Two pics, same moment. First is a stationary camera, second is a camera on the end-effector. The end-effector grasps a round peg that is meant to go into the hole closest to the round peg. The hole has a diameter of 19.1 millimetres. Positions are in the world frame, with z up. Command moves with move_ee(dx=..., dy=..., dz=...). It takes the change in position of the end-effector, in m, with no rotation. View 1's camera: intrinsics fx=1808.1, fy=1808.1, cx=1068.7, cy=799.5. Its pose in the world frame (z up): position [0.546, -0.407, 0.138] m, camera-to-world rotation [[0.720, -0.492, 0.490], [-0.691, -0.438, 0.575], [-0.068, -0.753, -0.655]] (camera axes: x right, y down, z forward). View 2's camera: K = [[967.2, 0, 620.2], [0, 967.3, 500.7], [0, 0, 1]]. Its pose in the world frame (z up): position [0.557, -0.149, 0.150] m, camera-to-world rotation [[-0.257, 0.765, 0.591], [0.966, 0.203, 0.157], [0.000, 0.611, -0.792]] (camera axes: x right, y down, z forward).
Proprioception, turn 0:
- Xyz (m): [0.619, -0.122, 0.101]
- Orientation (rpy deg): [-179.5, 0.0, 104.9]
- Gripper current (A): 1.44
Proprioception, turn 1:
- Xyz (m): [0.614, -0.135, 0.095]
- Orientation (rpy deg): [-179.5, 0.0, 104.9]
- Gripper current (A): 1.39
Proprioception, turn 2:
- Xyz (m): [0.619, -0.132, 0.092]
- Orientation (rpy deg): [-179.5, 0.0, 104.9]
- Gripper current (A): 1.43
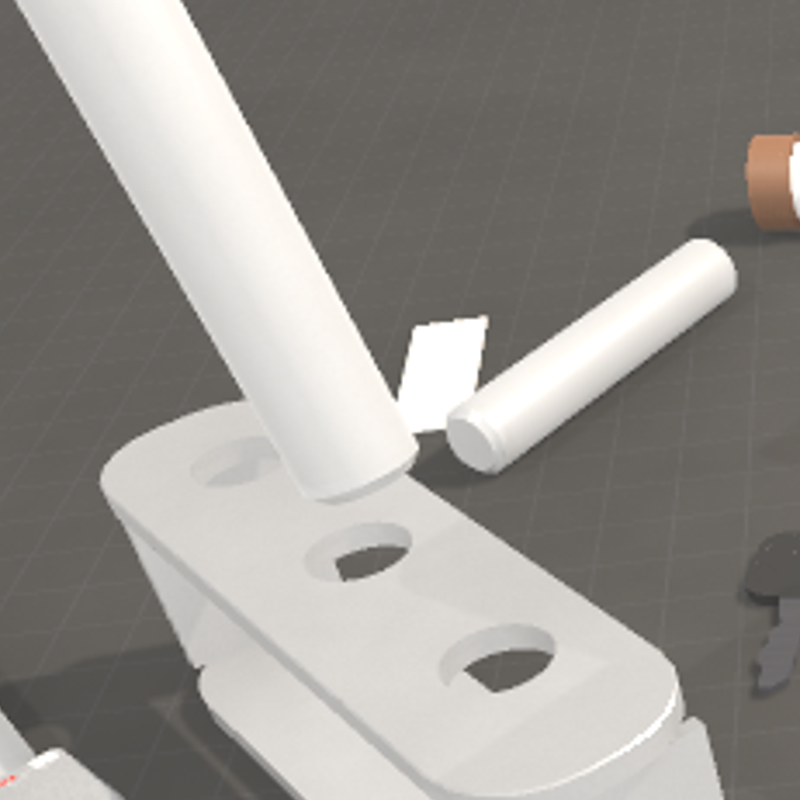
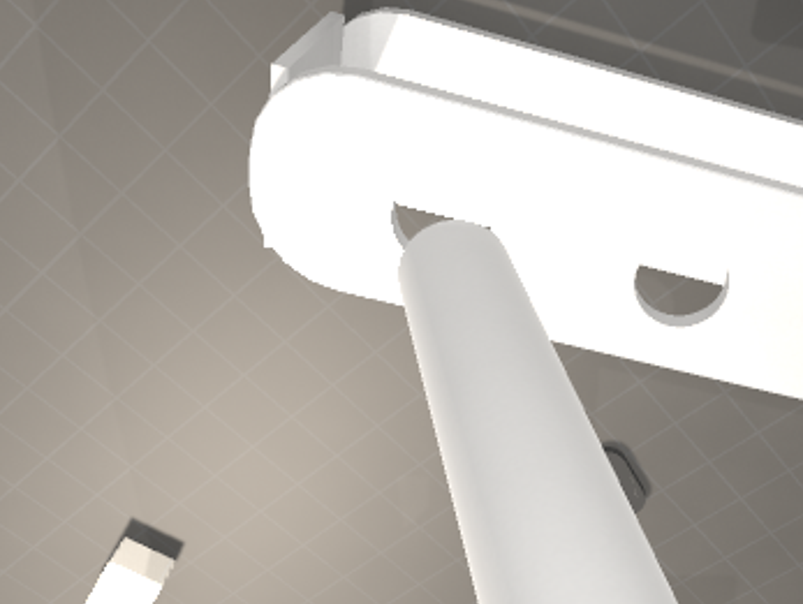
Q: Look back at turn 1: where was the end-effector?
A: [0.614, -0.135, 0.095]

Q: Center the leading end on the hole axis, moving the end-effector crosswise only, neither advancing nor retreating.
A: move_ee(dx=0.008, dy=-0.006, dz=0.000)

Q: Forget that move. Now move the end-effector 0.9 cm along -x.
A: move_ee(dx=-0.009, dy=0.000, dz=0.000)

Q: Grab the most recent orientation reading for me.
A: [-179.5, 0.0, 104.9]
